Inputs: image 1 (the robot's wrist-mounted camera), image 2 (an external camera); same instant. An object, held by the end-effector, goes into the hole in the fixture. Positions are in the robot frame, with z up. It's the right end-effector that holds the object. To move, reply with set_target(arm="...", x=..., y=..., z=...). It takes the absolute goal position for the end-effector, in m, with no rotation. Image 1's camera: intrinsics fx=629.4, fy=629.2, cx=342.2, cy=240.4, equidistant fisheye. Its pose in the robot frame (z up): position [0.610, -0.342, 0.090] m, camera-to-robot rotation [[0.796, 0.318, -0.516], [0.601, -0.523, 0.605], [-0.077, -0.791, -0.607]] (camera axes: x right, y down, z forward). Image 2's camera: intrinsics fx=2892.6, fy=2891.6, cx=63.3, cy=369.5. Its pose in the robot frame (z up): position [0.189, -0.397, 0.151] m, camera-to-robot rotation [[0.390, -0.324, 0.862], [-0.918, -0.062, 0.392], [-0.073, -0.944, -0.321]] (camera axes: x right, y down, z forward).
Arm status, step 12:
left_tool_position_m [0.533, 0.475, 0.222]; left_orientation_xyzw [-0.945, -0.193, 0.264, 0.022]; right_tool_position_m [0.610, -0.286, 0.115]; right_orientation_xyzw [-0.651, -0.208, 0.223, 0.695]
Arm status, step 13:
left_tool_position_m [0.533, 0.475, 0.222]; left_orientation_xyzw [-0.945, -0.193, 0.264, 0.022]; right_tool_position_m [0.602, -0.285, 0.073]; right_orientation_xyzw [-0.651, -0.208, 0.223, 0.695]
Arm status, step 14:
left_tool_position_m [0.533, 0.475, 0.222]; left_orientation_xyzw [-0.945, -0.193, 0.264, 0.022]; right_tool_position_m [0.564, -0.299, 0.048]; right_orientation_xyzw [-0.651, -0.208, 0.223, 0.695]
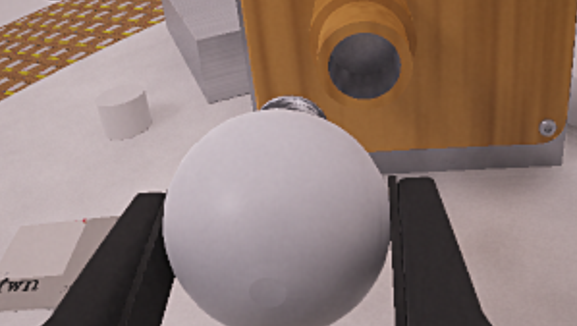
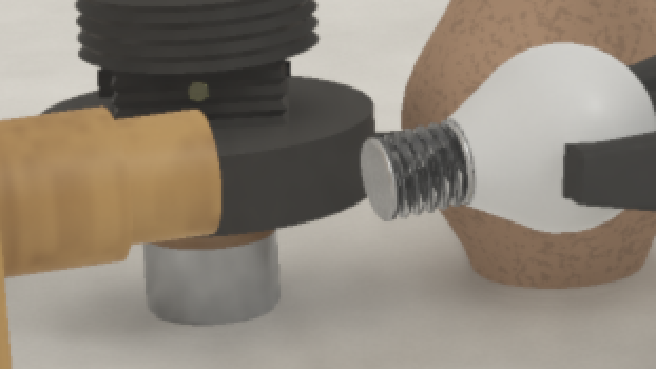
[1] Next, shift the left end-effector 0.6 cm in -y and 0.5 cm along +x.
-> set_target(arm="left", x=0.538, y=0.469, z=0.222)
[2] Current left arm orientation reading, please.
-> [-0.945, -0.193, 0.264, 0.022]
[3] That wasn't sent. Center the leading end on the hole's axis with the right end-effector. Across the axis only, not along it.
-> set_target(arm="right", x=0.573, y=-0.292, z=0.049)
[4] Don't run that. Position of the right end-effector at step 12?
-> [0.610, -0.286, 0.115]
